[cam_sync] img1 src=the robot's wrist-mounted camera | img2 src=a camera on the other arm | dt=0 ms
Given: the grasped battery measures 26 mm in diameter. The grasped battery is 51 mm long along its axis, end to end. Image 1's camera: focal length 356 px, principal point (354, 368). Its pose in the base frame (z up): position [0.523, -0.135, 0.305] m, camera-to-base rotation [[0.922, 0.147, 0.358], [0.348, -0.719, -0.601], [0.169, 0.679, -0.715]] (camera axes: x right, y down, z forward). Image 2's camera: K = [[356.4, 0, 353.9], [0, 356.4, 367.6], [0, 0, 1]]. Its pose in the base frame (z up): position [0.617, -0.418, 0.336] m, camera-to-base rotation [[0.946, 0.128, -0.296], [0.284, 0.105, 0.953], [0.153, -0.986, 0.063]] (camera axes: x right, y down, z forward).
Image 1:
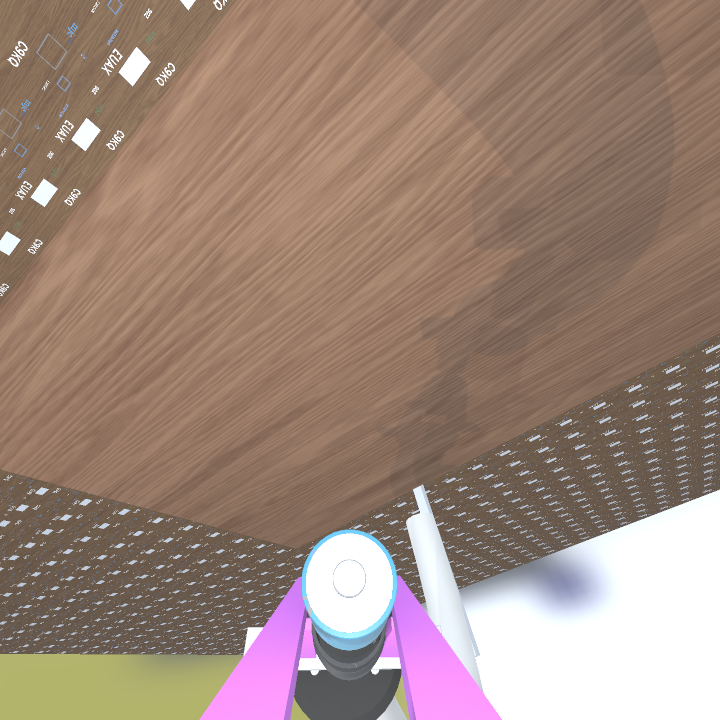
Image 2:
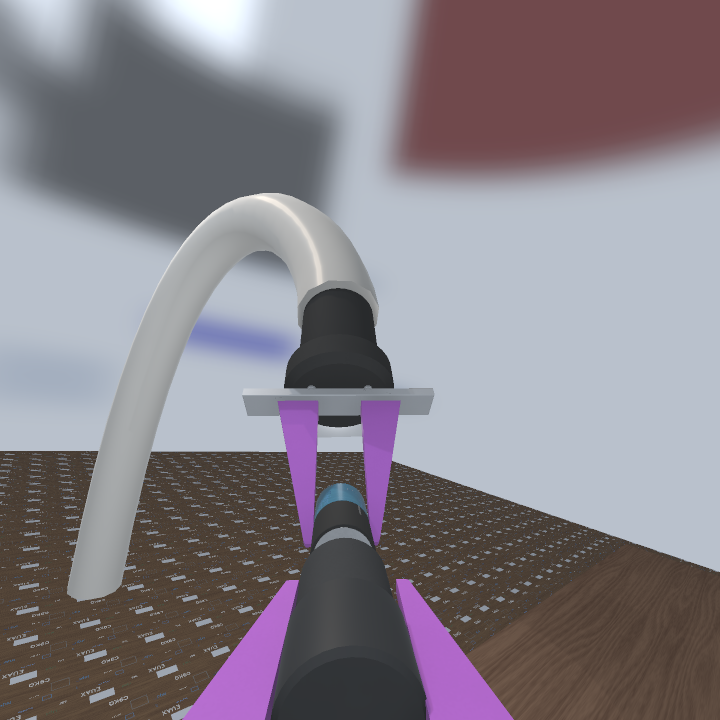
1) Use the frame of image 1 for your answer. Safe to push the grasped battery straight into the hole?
Yes. It's lined up and straight, so slide it straight in.
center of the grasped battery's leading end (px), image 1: (349, 613)
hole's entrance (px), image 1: (348, 619)
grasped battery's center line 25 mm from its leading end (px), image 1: (349, 599)
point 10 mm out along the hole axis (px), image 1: (348, 614)
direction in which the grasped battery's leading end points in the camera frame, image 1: [-0.01, 0.69, 0.73]
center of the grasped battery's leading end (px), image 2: (343, 557)
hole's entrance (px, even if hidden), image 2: (343, 580)
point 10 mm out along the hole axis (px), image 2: (342, 564)
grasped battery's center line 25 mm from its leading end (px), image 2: (341, 528)
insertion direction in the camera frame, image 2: [0.06, 0.00, -1.00]
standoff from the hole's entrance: 14 mm
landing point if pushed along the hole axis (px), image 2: (344, 579)
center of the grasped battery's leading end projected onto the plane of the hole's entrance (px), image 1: (349, 620)
